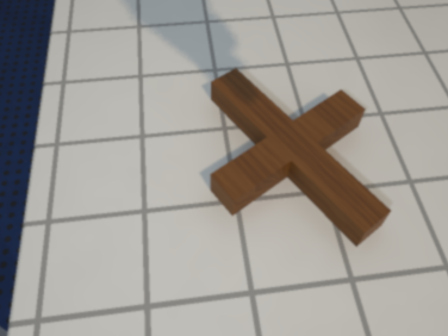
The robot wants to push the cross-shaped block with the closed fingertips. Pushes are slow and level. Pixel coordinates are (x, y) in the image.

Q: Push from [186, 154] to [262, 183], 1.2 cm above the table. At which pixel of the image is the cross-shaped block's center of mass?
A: [290, 148]

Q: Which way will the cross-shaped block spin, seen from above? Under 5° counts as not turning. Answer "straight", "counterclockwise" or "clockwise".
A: counterclockwise
